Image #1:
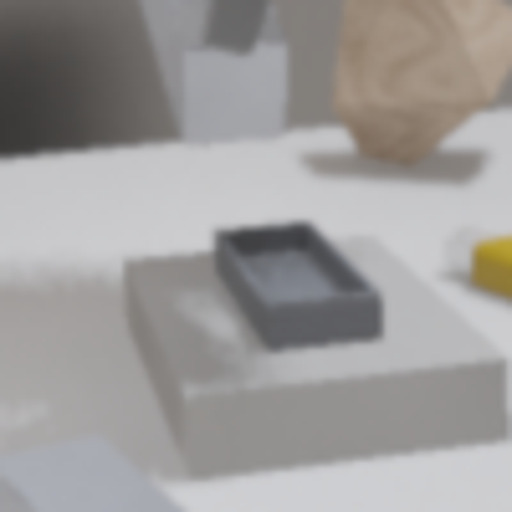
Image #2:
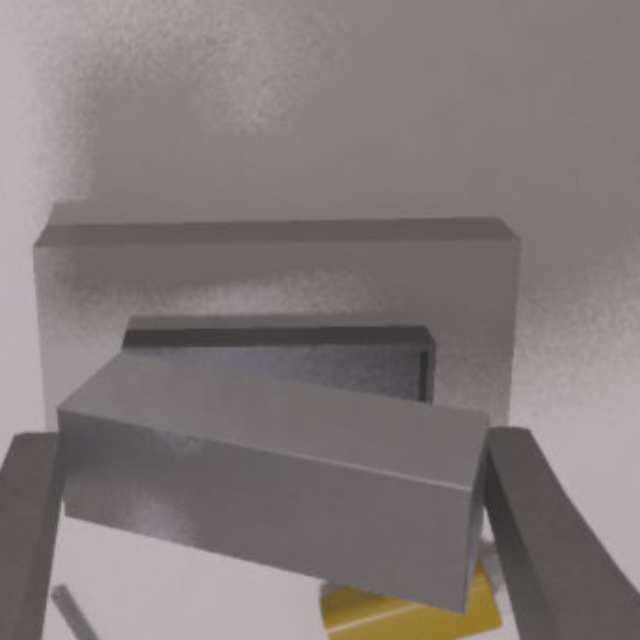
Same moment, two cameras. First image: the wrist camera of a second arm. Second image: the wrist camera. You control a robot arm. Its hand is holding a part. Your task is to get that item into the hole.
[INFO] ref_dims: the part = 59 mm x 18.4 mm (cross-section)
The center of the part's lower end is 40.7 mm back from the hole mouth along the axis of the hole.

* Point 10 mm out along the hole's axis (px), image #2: x=281, y=421
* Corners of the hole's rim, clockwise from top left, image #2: x=128, y=355, x=428, y=351, x=424, y=437, x=133, y=440
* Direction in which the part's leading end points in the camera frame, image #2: [0.39, -0.26, 0.88]
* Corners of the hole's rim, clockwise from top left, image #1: x=219, y=230, x=305, y=221, x=372, y=290, x=272, y=301
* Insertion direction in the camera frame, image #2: [0.02, -0.27, 0.96]
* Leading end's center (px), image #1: x=206, y=63
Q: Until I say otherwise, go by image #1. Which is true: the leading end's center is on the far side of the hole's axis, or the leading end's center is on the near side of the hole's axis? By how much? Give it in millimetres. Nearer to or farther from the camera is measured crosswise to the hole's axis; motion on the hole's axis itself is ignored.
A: Near side, 3 mm
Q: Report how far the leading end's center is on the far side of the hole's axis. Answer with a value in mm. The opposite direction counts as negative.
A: -3
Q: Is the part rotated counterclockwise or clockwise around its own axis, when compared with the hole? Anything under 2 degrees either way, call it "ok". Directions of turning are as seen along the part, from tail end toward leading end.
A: ok
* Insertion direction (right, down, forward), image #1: [0.05, 0.96, 0.28]
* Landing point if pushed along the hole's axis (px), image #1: x=220, y=265
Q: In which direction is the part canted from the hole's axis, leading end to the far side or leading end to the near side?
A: Far side
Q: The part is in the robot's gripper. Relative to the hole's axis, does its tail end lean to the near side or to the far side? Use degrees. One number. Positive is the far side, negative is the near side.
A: -21
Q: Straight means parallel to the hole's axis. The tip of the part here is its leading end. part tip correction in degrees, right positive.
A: 4
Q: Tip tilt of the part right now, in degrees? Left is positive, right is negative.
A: +4°
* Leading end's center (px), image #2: x=290, y=433
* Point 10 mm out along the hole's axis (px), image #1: x=287, y=210
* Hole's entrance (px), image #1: x=290, y=258
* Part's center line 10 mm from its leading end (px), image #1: x=207, y=17
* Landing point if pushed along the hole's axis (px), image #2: x=275, y=330
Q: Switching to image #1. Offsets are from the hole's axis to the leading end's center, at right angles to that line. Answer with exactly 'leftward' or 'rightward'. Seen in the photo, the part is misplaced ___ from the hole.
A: leftward
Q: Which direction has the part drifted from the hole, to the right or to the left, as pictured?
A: It has drifted to the left.
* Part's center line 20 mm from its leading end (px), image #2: x=246, y=504
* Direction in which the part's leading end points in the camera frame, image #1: [-0.04, 0.79, 0.61]
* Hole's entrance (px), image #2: x=278, y=396
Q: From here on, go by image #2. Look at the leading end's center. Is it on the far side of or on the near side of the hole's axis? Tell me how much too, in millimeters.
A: Near side, 14 mm
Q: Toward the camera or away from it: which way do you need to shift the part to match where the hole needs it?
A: Away
